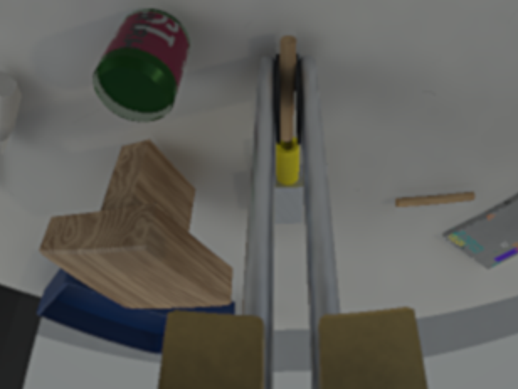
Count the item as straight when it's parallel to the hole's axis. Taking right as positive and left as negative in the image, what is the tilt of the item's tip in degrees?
-2°
